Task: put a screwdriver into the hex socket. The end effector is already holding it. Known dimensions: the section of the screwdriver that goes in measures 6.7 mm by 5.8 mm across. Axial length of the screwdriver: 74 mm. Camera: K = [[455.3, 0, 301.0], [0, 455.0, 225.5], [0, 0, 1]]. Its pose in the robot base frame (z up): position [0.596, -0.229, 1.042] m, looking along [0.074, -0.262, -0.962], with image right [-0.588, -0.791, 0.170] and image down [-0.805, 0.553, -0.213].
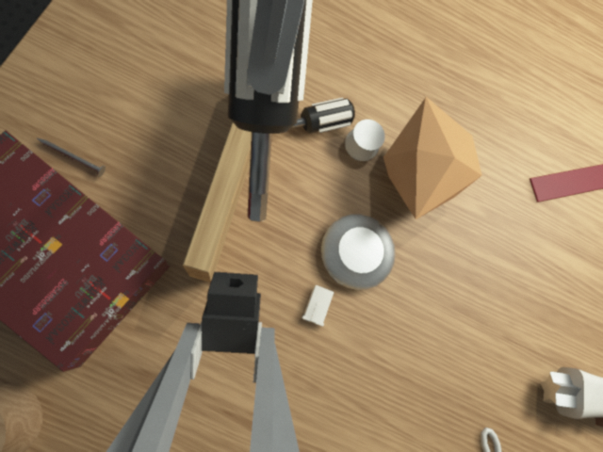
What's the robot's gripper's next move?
Roll the screwdriver 8 degrees anticlockwise, as seen from its tail end. Shift the screwdriver 6.7 mm to the left. Then slide it straight in.

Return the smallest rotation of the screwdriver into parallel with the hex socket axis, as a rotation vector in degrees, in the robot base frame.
[0, 0, 0]

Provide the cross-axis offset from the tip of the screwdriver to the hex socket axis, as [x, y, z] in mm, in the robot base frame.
[4.2, 5.2, -0.4]

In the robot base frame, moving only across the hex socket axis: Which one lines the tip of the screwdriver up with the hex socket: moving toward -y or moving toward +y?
+y

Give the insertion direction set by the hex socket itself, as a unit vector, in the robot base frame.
[-0.66, 0.48, -0.58]
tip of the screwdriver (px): (256, 218)
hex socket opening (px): (233, 282)
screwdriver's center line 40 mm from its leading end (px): (263, 99)
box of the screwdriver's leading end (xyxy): [247, 215, 265, 222]
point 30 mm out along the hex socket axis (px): (237, 205)
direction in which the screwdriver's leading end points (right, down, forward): [-0.09, 0.92, 0.38]
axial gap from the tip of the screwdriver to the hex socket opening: 25.5 mm
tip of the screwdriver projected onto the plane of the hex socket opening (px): (252, 283)
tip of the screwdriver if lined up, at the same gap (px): (236, 217)
